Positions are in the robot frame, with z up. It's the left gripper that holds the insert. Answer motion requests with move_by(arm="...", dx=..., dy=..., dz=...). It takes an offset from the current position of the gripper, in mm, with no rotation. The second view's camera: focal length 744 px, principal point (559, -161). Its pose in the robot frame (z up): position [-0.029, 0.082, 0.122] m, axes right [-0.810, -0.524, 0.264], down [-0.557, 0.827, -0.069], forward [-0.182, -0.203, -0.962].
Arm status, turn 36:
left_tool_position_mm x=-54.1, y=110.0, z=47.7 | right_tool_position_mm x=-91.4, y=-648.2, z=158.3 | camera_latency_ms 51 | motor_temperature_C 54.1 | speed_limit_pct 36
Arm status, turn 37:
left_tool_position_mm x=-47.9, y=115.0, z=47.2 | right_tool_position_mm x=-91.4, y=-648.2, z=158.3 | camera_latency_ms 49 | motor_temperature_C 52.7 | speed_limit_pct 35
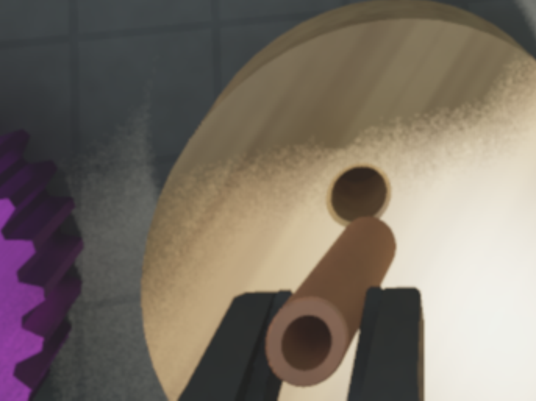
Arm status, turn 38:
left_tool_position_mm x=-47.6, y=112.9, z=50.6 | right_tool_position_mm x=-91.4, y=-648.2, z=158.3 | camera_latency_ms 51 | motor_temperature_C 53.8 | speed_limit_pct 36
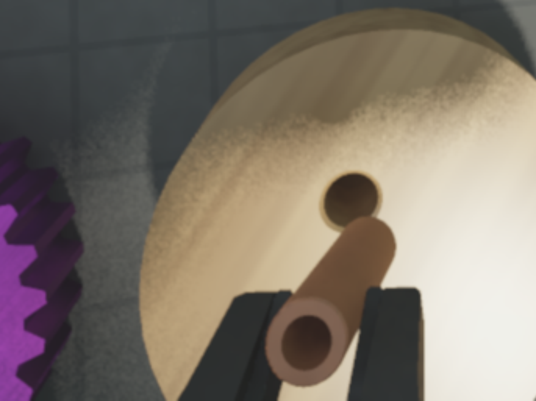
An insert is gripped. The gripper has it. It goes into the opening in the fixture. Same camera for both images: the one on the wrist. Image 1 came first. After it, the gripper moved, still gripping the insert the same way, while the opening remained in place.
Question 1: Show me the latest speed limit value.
36%
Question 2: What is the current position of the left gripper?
x=-47.6, y=112.9, z=50.6
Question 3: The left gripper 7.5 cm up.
move_by(arm="left", dx=0.0, dy=0.0, dz=75.0)
